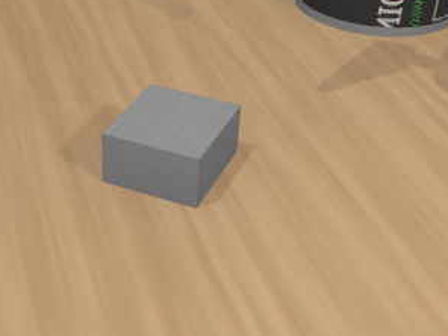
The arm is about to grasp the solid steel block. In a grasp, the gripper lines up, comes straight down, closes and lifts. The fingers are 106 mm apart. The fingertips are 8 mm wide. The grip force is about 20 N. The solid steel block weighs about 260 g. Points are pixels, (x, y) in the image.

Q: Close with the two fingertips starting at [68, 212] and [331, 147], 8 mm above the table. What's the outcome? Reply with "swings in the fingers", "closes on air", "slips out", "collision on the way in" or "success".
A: slips out
